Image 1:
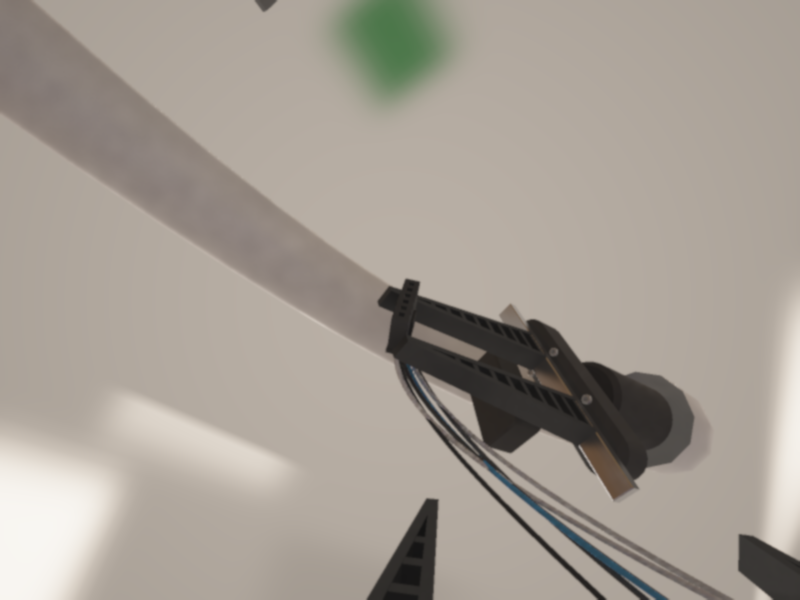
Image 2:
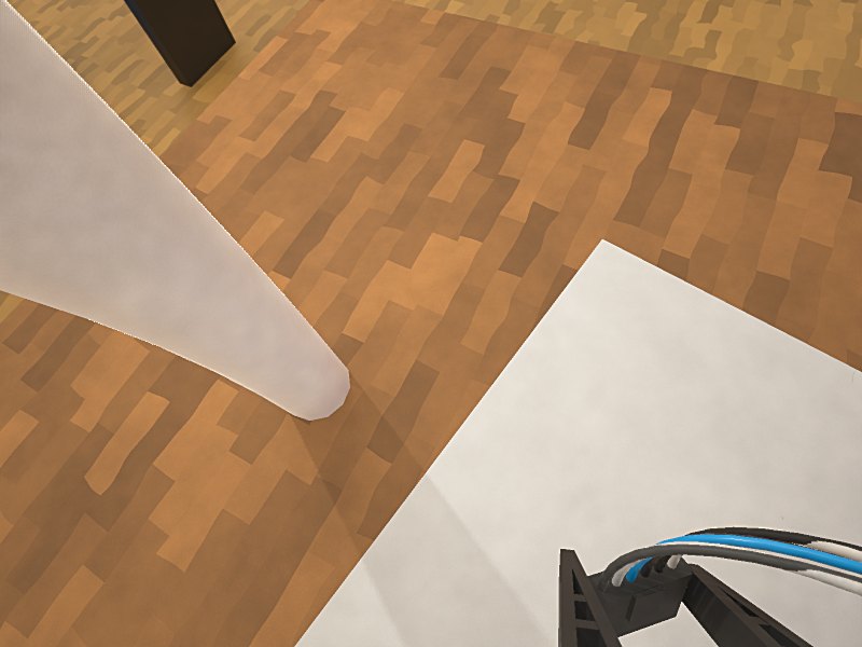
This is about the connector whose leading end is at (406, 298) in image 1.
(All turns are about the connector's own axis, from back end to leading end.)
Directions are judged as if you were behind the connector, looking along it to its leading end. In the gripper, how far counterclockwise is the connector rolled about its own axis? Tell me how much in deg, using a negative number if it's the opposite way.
25
